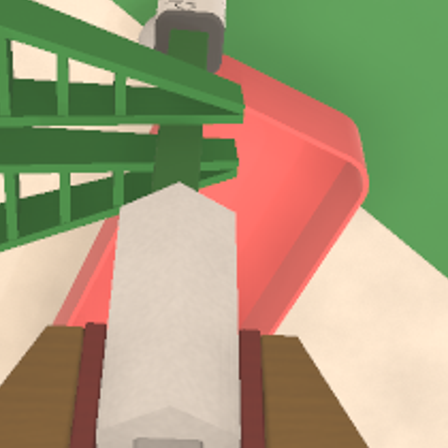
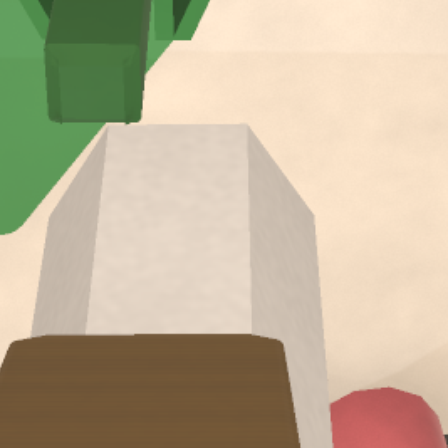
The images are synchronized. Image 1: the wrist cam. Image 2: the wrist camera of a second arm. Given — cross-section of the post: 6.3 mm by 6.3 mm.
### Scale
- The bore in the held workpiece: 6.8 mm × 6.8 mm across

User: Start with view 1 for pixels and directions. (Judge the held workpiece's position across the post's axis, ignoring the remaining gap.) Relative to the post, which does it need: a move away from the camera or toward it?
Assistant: away
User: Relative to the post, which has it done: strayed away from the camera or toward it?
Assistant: toward
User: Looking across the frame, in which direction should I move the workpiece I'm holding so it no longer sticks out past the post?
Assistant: To the left.
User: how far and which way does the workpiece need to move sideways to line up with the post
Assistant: 0.7 mm left
